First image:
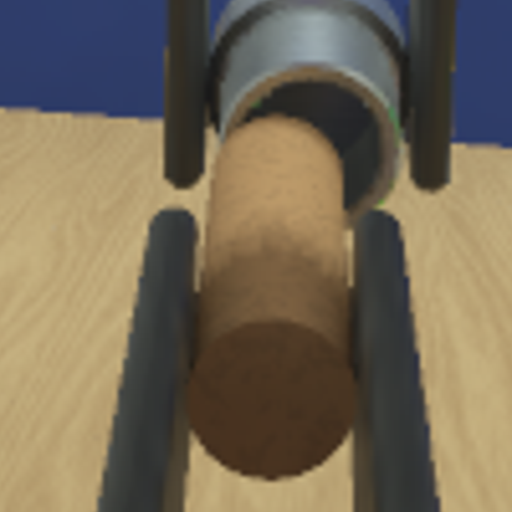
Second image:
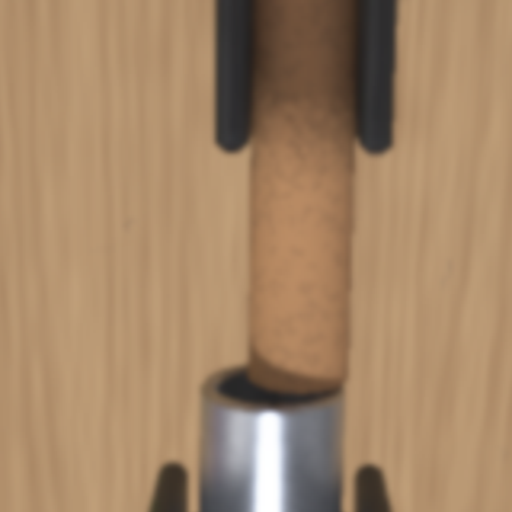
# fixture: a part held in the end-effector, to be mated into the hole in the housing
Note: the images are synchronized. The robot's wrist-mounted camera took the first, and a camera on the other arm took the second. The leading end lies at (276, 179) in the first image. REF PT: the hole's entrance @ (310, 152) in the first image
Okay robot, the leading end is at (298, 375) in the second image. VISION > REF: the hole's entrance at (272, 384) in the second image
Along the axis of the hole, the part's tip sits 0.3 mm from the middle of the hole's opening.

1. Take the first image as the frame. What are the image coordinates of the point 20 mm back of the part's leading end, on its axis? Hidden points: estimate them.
(274, 279)
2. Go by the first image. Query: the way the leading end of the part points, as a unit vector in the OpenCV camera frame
[-0.04, -0.15, 0.99]
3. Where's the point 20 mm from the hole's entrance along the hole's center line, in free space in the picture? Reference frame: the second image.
(276, 181)
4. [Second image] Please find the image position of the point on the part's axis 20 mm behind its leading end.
(302, 175)
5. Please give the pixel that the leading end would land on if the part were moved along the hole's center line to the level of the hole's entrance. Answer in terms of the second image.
(298, 377)
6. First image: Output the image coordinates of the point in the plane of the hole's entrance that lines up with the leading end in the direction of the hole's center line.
(276, 177)
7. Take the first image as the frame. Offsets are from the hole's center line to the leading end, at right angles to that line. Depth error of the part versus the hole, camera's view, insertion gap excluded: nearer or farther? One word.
farther
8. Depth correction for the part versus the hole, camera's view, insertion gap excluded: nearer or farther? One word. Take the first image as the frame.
nearer
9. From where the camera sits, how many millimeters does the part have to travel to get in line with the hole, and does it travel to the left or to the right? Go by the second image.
2.5 mm, to the left
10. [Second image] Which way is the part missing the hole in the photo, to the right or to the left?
It's missing it to the right.
